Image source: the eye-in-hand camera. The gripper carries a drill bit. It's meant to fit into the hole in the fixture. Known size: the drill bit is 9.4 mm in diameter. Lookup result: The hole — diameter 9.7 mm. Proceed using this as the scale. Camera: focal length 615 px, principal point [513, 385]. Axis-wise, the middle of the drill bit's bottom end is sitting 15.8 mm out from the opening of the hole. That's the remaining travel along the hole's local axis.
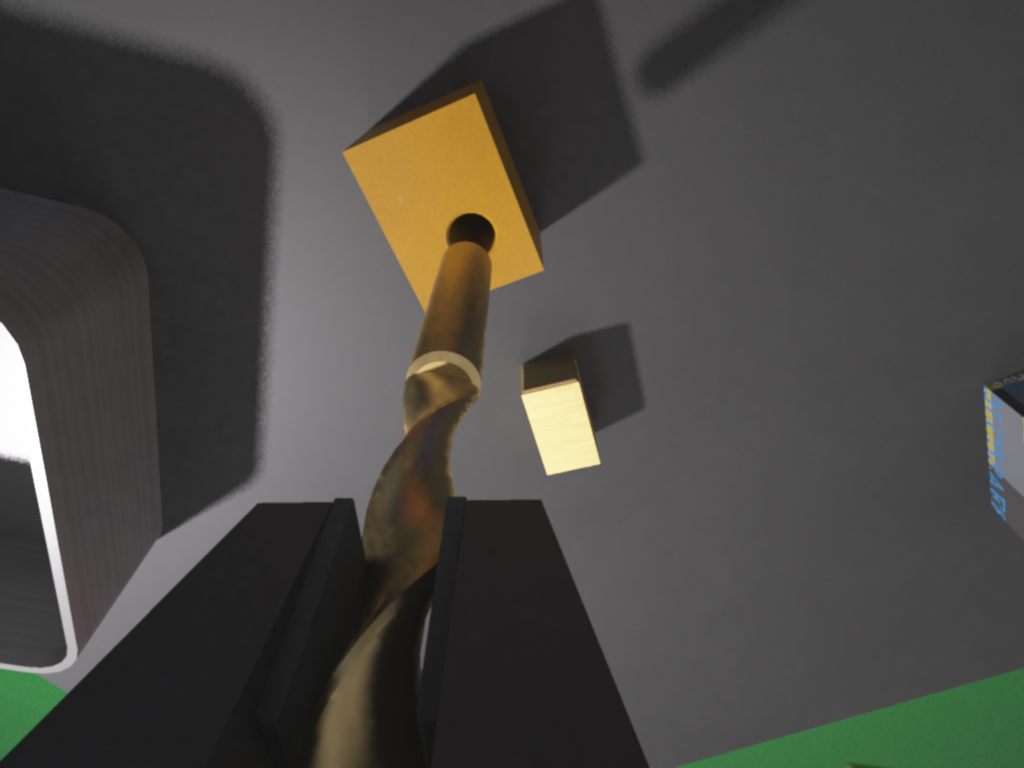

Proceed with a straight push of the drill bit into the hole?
Yes. It's lined up and straight, so guide it straight in.

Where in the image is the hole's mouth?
[471, 237]

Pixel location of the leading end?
[466, 264]

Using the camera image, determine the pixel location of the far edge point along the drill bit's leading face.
[463, 283]

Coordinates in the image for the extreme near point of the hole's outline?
[476, 214]

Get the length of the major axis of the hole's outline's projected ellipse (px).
48 px

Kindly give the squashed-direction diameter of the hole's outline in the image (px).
45 px

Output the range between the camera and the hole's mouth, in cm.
13.0 cm

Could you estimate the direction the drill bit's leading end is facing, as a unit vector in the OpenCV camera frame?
[0.00, -0.53, 0.85]

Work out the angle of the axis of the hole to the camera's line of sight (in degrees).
19°

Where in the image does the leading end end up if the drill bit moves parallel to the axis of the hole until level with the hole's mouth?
[471, 237]
